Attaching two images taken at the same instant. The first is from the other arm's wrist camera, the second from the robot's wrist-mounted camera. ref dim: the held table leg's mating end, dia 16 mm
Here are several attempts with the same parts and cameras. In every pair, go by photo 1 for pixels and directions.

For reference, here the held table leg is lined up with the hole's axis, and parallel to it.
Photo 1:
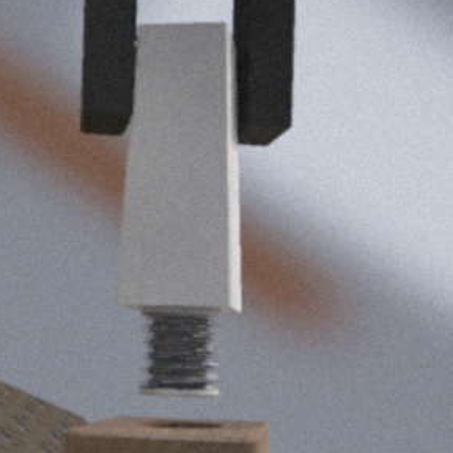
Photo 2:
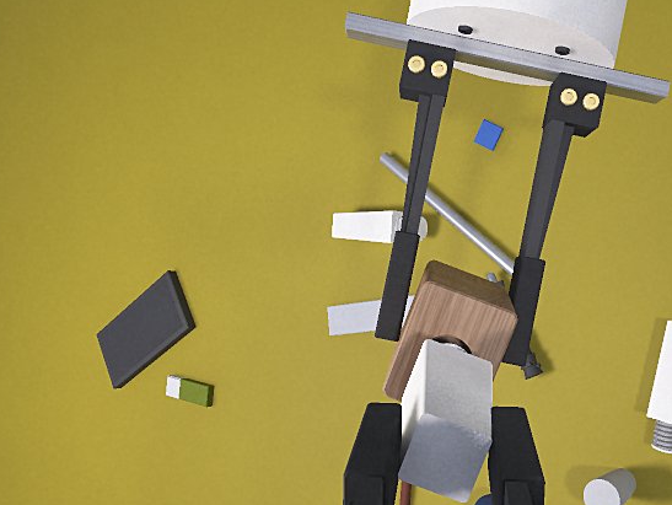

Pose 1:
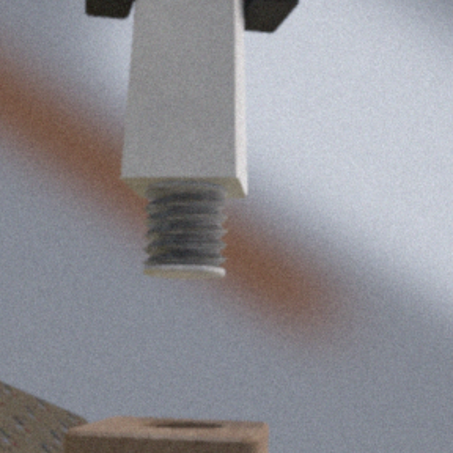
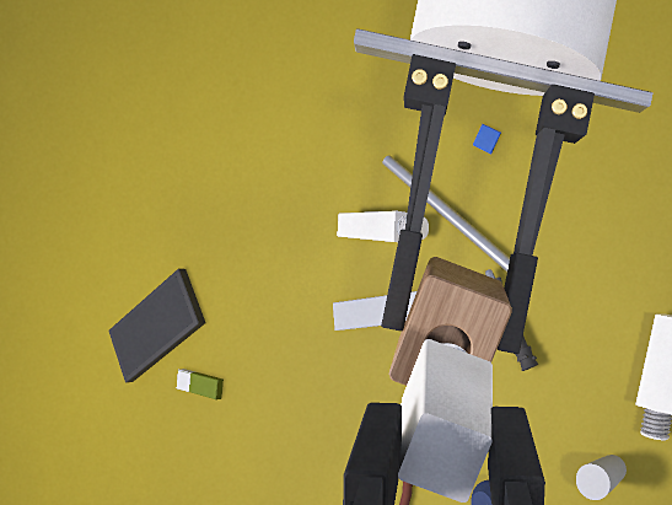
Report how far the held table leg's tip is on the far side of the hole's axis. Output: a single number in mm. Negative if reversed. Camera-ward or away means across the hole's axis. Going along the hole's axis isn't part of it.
-2

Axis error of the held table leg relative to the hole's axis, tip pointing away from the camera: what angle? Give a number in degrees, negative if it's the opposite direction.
0
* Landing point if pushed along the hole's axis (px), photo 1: (179, 425)

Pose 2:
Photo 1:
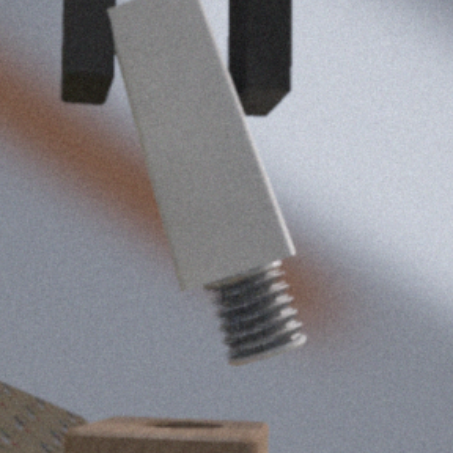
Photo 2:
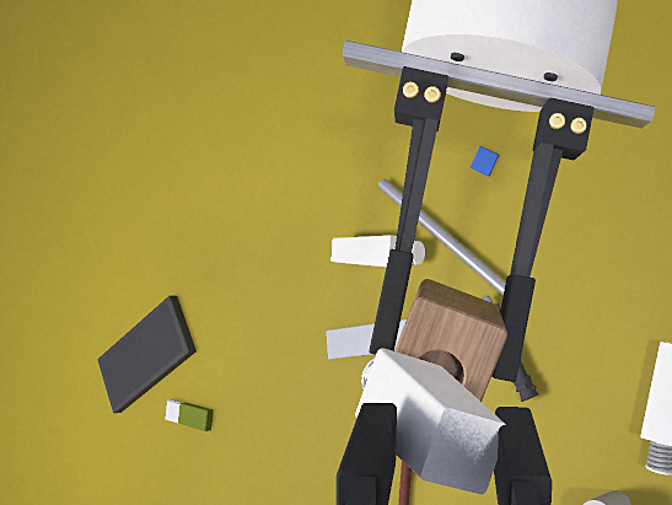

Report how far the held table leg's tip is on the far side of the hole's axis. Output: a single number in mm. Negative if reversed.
+1

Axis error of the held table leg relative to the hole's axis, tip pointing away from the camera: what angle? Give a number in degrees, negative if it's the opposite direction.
+7
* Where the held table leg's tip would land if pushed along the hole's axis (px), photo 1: (265, 427)

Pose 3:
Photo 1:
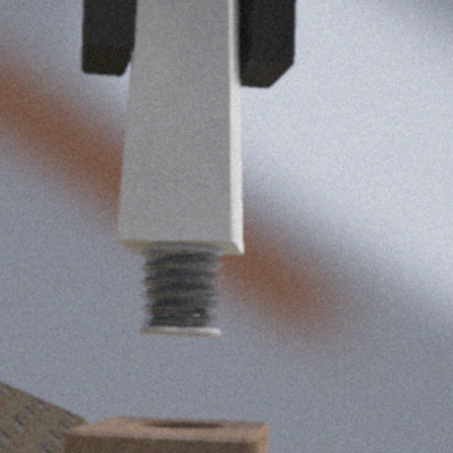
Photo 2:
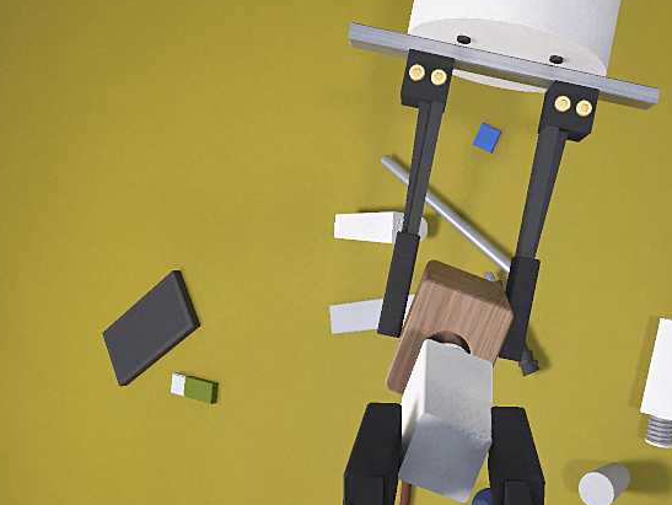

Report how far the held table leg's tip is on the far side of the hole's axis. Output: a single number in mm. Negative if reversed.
-2

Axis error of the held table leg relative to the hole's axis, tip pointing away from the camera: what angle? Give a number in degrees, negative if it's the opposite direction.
0
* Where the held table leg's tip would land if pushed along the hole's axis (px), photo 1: (177, 425)

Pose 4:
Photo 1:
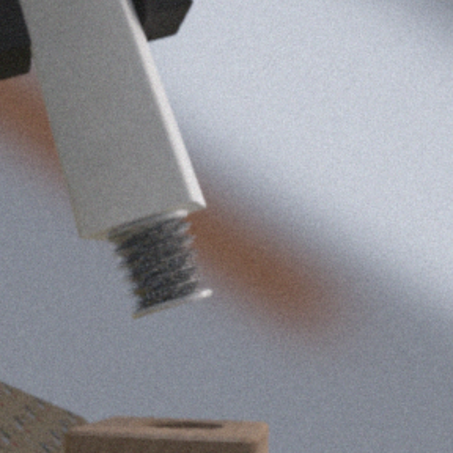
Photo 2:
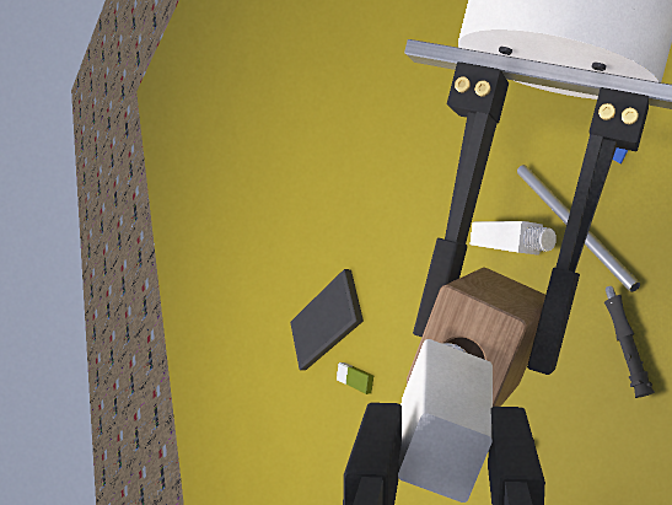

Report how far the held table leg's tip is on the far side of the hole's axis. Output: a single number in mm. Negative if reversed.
-5

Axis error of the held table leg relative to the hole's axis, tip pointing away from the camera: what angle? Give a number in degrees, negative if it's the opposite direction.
+3
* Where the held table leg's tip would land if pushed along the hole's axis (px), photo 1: (168, 426)

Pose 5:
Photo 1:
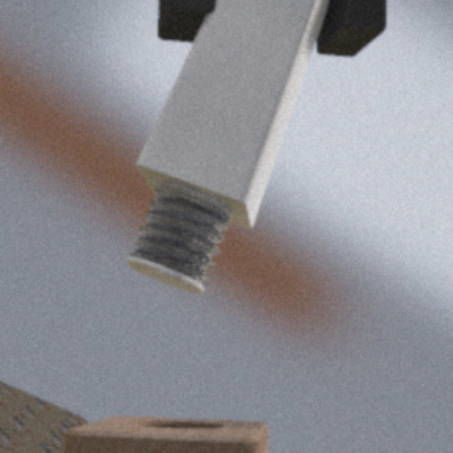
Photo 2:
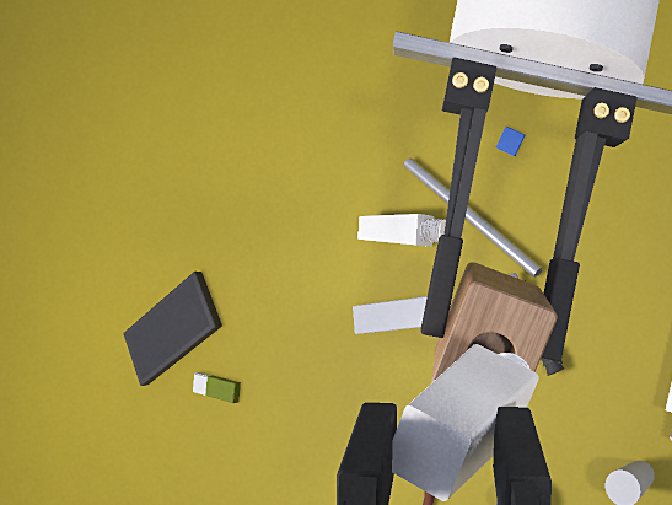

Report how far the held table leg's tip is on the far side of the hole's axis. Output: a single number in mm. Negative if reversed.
-2

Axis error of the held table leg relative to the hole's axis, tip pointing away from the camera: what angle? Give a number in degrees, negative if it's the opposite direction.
-2
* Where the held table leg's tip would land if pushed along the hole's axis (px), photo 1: (159, 425)
